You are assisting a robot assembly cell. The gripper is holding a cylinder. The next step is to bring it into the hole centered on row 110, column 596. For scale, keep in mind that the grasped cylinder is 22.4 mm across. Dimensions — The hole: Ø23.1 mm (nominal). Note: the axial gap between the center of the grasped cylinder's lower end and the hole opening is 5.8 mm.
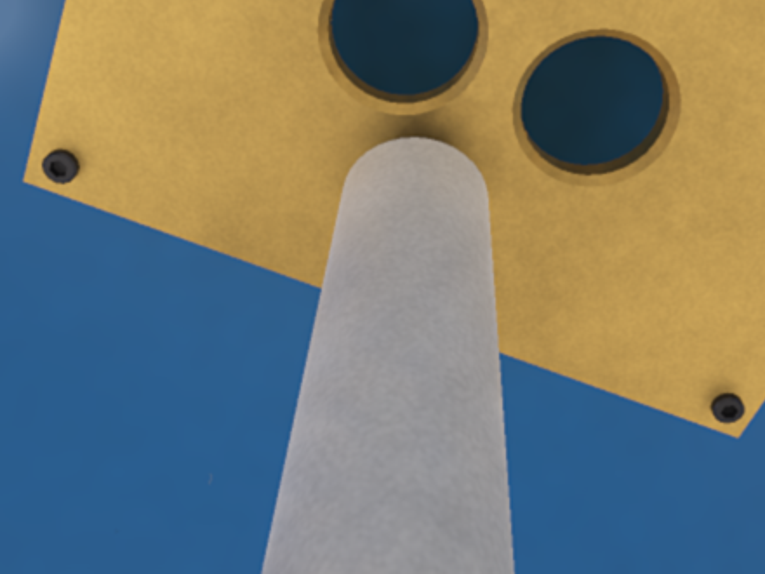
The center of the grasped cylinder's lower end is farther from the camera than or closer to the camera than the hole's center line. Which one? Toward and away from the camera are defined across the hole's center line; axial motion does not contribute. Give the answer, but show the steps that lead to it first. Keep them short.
Leading end at (415, 194), hole at (596, 110)
Gap along the axis ≈ 5.8 mm
Pushed straight in, it lands at (416, 179)
Its miss has a component of 37.6 px farther from the camera
Scale that way ≈ 5.84 px/mm
Offset = 37.6 / 5.84 = 6.4 mm
Answer: farther

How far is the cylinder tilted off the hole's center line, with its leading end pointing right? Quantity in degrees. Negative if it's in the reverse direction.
2

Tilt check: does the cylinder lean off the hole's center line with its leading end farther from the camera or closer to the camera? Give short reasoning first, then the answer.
Leading end at (415, 194)
50 mm back along its center line: (397, 450)
If it were straight, that would be at (398, 404)
The difference has a component of 48.7 px farther from the camera
At about 7.96 px/mm, that's 48.7 / 7.96 = 6.1 mm
Its tail end leans asin(6.1 / 50) = 7° that way, so its leading end points closer to the camera
Answer: closer

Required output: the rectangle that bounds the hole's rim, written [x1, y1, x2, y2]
[521, 38, 671, 178]

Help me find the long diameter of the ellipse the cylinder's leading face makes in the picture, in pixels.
118 px

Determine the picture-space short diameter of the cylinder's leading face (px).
99 px

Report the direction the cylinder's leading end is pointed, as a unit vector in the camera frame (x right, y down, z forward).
[0.04, -0.49, 0.87]

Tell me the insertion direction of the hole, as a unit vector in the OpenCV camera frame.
[0.04, -0.38, 0.92]

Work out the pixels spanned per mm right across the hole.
6.6
